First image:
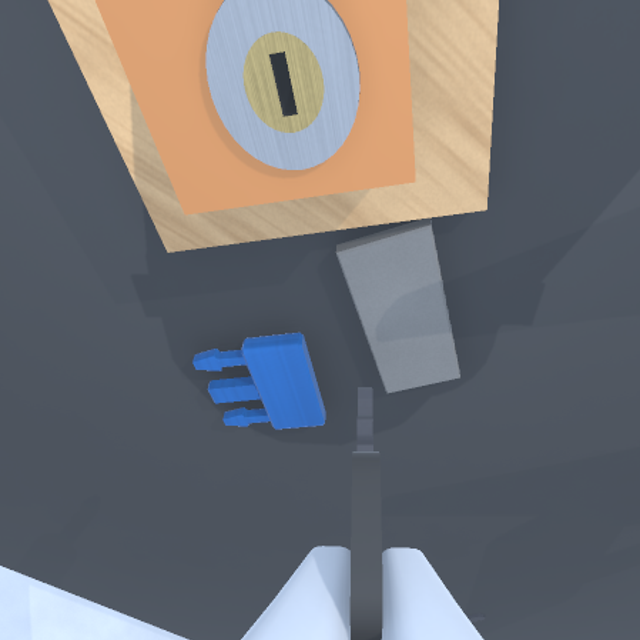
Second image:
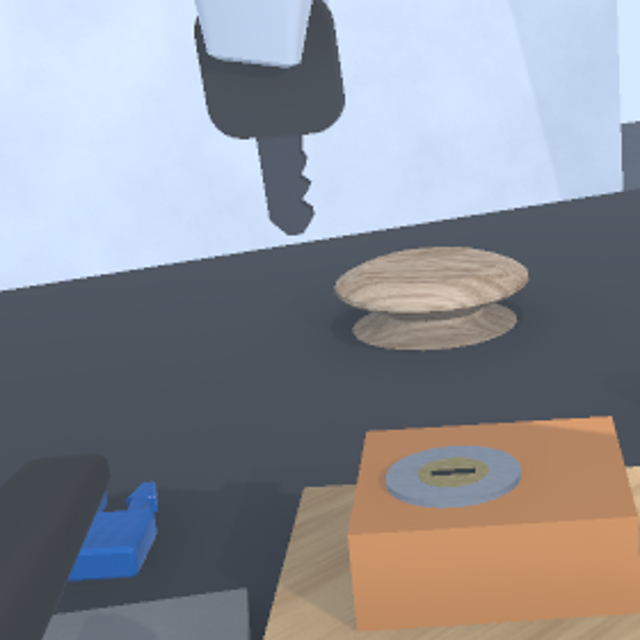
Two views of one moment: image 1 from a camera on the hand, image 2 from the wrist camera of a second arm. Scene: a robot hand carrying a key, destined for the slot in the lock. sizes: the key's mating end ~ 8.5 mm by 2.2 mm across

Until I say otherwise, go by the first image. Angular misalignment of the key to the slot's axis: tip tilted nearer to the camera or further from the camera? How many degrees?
2 degrees nearer

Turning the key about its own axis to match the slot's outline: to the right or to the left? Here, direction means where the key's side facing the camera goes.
Left

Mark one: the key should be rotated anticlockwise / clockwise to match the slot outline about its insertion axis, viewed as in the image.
anticlockwise

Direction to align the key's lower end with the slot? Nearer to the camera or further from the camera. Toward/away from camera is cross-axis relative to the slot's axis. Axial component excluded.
Nearer

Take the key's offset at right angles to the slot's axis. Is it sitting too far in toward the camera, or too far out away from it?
Too far out away from it

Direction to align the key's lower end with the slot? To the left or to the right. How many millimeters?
19.7 mm left

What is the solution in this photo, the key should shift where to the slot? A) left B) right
A

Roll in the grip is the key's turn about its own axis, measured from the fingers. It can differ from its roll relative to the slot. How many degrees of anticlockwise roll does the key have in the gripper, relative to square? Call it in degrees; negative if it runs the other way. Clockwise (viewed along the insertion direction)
0

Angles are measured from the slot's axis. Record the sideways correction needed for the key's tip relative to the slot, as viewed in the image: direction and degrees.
Right, 2°

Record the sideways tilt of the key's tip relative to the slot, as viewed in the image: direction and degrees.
Left, 2°
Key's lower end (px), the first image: (364, 392)
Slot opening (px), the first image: (284, 85)
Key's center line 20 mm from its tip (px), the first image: (365, 499)
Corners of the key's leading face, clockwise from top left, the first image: (357, 386), (372, 387), (371, 398), (357, 398)
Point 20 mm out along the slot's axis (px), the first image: (270, 132)
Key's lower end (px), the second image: (296, 233)
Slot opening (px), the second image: (453, 472)
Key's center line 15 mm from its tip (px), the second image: (283, 151)
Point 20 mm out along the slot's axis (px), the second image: (446, 379)
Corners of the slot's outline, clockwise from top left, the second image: (431, 470), (475, 467), (475, 473), (430, 476)
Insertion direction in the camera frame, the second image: [0.05, 0.95, 0.32]
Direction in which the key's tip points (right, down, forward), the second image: [0.10, 0.94, 0.33]
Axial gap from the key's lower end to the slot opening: 54.2 mm
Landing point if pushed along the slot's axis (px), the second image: (325, 506)
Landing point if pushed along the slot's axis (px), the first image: (369, 216)

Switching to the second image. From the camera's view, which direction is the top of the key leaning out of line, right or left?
Left

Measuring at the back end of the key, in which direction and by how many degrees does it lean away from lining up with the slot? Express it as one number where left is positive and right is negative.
+3°
